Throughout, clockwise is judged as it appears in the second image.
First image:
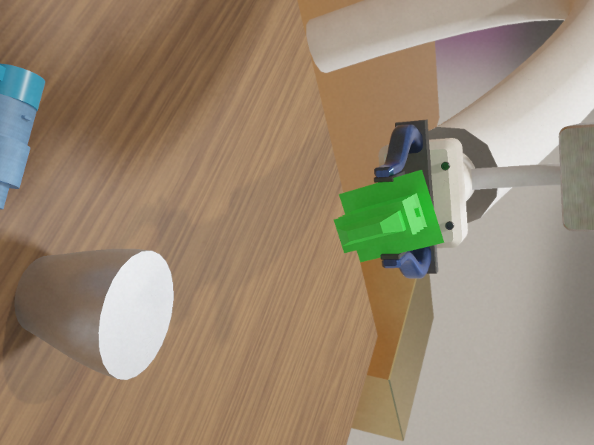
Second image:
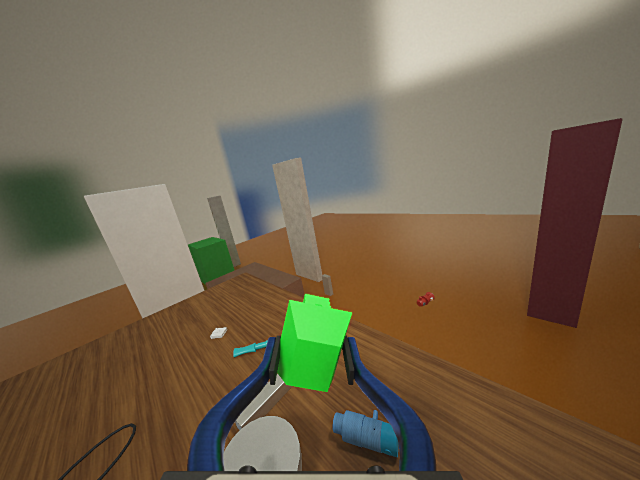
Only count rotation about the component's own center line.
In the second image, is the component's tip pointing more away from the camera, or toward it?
away
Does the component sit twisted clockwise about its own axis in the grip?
yes
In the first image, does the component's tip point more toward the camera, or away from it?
toward
